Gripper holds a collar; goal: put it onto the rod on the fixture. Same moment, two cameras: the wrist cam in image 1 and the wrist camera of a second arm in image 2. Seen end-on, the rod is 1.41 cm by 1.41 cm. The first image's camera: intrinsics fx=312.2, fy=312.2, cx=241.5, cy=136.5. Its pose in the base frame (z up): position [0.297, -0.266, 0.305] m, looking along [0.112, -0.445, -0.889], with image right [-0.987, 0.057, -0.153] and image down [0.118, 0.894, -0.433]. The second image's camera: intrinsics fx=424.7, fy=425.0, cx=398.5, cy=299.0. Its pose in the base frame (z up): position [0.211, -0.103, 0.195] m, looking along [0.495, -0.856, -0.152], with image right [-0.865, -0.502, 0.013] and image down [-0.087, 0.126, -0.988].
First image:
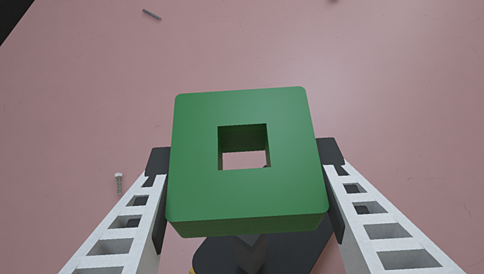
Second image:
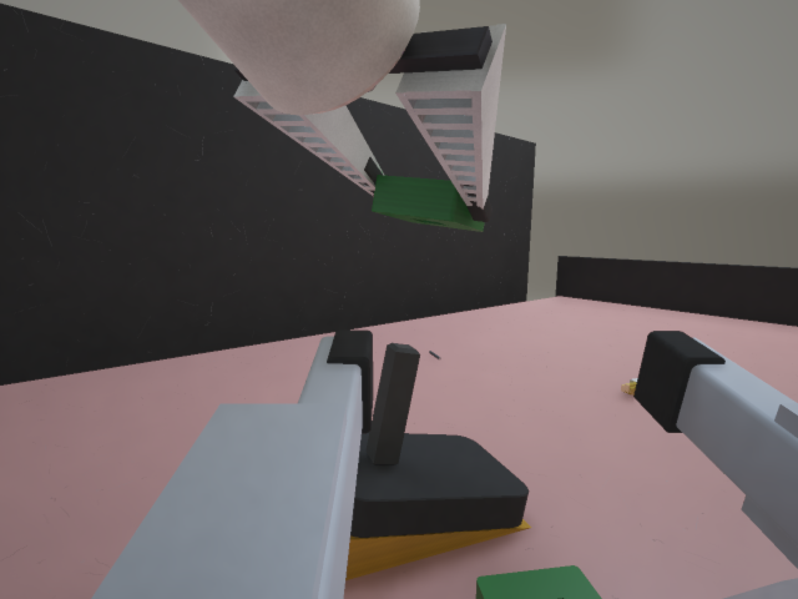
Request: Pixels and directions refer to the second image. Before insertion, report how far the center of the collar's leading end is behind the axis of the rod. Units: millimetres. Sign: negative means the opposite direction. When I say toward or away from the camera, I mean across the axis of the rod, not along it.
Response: +1.0
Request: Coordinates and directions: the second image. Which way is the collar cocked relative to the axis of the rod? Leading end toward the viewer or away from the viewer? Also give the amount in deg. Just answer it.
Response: away, 3°
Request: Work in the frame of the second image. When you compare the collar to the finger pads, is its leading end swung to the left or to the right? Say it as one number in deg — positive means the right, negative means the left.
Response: 0
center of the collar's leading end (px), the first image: (244, 171)
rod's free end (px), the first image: (249, 233)
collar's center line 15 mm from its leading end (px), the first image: (243, 150)
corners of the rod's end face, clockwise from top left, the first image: (247, 220), (262, 231), (251, 246), (236, 235)
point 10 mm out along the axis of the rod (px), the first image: (249, 226)
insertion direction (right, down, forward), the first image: [0.04, 0.57, 0.82]
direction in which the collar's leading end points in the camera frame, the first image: [0.04, 0.53, 0.85]
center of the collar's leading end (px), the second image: (429, 222)
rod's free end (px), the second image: (404, 346)
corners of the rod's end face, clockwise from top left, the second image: (392, 342), (409, 344), (416, 349), (398, 347)
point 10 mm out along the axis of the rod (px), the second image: (407, 327)
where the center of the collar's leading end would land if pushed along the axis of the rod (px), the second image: (404, 345)
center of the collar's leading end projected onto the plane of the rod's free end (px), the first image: (248, 231)
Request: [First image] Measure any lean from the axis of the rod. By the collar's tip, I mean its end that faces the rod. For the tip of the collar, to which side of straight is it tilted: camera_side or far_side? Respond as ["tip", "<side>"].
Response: ["tip", "far_side"]
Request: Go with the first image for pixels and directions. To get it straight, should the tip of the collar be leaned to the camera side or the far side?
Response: Lean it 3° to the camera side.
